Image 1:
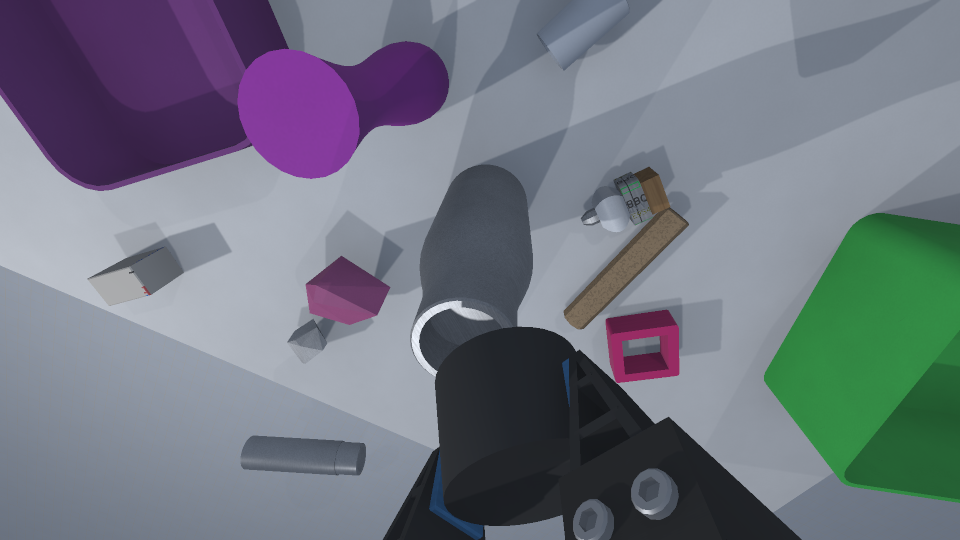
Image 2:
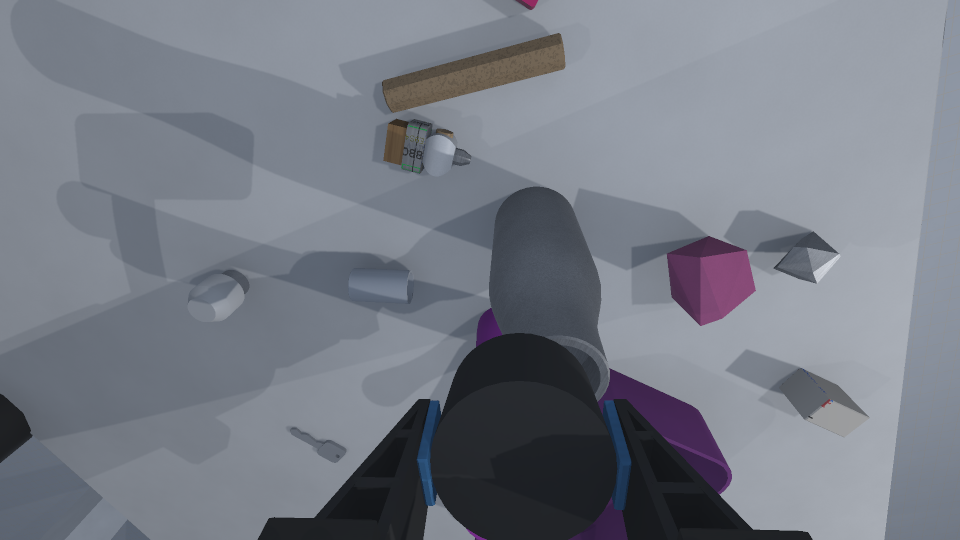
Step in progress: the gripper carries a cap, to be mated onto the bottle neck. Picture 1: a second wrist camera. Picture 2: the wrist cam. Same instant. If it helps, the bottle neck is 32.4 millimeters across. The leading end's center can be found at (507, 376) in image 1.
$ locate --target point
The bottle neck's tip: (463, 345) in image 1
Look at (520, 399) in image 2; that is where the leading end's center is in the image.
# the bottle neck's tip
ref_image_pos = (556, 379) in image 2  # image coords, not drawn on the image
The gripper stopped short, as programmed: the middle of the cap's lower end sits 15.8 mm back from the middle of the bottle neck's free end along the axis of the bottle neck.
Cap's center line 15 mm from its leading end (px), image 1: (519, 429)
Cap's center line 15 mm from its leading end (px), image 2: (521, 431)
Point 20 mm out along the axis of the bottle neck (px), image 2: (563, 432)
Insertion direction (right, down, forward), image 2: [0.07, -0.46, 0.89]
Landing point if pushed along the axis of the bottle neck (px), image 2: (519, 361)
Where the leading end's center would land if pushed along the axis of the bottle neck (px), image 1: (507, 339)
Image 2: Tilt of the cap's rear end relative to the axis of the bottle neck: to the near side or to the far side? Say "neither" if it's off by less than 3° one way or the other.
Near side
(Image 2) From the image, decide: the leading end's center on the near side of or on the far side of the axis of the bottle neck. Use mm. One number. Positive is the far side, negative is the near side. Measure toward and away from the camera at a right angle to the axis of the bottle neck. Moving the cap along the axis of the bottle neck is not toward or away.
-8.2
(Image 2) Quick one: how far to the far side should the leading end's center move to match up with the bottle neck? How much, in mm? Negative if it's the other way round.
8.2
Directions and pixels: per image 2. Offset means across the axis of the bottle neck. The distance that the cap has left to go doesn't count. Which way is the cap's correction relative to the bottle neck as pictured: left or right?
Right
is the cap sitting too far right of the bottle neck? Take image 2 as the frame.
no
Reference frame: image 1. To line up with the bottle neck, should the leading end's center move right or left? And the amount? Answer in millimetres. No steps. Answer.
12.9 mm left
